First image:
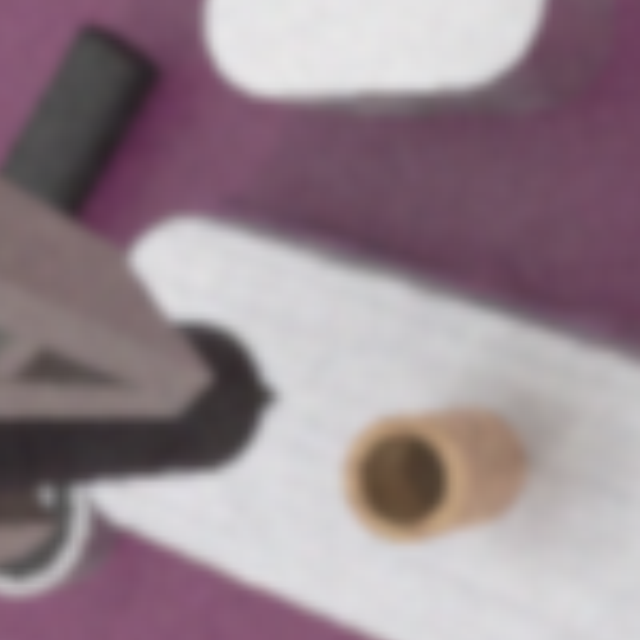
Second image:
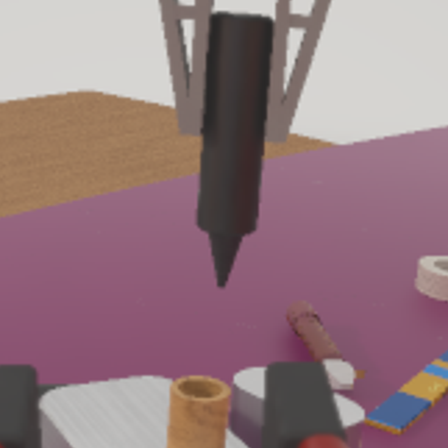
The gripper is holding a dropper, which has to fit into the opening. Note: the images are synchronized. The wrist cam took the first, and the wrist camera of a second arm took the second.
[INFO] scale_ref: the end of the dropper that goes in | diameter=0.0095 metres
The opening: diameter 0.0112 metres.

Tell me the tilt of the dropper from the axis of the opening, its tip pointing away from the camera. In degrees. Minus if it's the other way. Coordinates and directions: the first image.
-1
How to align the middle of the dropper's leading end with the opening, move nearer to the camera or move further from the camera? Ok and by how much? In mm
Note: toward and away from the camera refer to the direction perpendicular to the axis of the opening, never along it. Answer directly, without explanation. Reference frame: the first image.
3.6 mm nearer
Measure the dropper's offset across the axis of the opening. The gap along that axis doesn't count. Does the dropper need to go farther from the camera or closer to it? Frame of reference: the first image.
Closer to the camera, by 3.6 mm.
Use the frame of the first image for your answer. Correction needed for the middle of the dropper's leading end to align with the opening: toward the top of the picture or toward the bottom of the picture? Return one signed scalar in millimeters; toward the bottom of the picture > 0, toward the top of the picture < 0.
11.3
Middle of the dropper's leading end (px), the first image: (272, 396)
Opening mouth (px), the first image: (402, 479)
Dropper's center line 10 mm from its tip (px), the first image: (226, 397)
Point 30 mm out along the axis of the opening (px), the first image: (292, 502)
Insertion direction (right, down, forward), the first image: [0.56, -0.06, 0.83]
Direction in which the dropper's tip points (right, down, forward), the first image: [0.58, -0.03, 0.81]
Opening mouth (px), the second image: (200, 388)
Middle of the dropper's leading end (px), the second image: (221, 287)
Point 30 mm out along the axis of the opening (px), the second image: (209, 275)
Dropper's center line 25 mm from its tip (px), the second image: (229, 191)
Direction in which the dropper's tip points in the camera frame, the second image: [-0.06, 0.90, 0.43]
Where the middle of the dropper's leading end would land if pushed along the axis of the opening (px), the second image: (214, 371)
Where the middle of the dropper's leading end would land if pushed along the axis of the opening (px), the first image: (358, 388)
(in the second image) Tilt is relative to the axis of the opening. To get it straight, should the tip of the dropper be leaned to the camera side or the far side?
Lean it 2° to the far side.
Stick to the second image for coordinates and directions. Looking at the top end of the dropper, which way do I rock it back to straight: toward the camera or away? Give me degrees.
Toward the camera, 2°
